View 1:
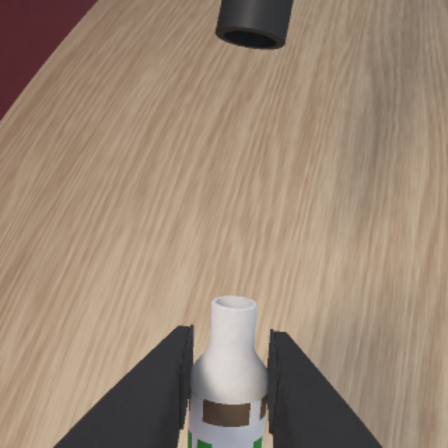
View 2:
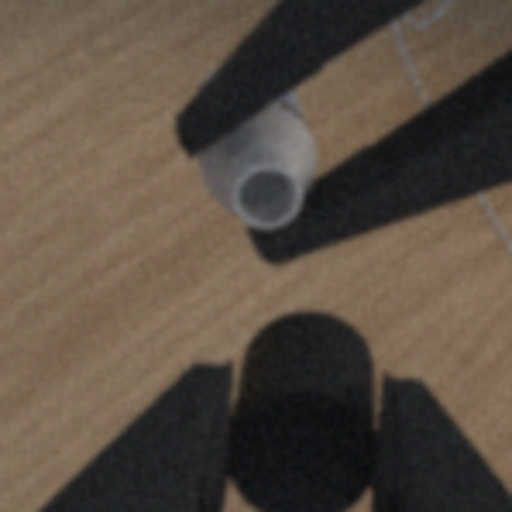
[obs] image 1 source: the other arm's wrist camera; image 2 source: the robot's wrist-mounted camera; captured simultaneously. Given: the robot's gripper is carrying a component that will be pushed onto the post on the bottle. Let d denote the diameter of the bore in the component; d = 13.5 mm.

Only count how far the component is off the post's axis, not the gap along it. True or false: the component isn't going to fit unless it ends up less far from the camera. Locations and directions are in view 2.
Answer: True
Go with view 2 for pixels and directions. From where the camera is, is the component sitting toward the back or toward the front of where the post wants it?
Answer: back
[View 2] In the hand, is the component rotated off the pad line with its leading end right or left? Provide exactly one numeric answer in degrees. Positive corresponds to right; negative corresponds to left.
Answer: 0
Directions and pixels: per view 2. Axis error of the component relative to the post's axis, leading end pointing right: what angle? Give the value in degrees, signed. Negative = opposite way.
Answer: 8
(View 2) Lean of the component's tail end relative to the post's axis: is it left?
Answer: Yes
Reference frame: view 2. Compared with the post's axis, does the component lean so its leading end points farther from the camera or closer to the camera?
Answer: Farther
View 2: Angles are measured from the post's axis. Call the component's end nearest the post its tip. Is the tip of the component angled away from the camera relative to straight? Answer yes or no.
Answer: yes
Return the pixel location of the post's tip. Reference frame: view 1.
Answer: (234, 302)
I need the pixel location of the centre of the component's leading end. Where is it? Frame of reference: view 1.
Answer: (250, 39)
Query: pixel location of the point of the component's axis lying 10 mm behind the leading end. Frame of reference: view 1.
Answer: (256, 4)
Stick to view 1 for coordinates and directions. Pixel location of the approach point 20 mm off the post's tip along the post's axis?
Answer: (240, 229)
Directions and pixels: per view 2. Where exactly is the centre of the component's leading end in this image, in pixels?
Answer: (308, 371)
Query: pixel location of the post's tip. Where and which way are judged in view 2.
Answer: (267, 196)
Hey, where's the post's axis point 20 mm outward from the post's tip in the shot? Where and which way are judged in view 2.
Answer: (276, 233)
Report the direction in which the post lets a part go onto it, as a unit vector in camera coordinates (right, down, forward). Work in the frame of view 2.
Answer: [-0.18, -0.52, 0.84]
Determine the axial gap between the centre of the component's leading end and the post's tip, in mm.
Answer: 70.2 mm
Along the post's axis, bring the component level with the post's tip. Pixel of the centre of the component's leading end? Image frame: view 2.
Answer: (267, 207)
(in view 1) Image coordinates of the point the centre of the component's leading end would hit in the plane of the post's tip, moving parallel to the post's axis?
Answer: (228, 300)
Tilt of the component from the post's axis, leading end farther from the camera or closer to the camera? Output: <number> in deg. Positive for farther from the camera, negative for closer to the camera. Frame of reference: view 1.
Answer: -6
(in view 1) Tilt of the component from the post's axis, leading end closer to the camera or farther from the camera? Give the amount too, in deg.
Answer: Closer, 6°
